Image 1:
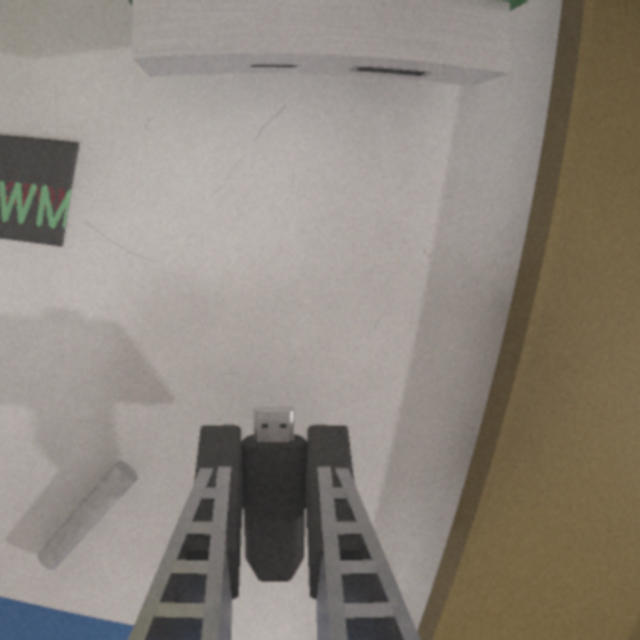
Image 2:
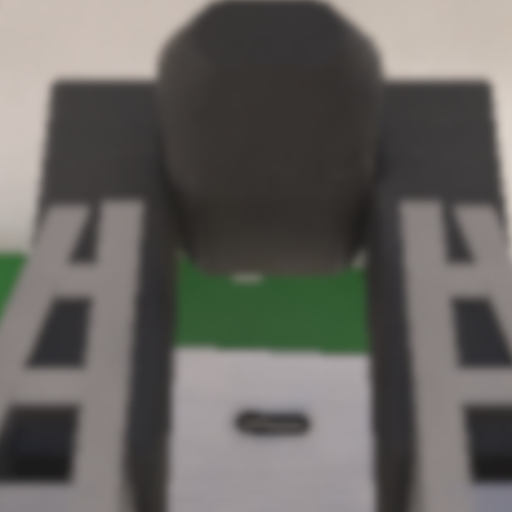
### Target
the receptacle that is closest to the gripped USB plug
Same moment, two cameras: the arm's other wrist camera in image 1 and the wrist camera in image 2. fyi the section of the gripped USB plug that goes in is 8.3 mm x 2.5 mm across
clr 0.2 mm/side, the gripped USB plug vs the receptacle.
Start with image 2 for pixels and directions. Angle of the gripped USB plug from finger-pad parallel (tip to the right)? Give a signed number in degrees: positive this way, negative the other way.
0
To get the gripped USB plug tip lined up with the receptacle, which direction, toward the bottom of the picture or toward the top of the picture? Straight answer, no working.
up
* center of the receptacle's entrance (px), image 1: (273, 65)
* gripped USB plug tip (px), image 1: (273, 408)
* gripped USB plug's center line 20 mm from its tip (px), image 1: (274, 495)
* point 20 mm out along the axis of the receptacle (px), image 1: (273, 168)
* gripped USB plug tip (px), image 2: (272, 262)
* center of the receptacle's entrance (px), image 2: (272, 423)
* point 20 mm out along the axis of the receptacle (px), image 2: (272, 378)
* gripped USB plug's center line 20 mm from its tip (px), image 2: (271, 169)
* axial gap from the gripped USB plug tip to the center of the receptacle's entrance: 66.9 mm
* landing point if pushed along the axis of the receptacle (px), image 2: (272, 450)
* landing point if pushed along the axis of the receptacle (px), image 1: (273, 62)
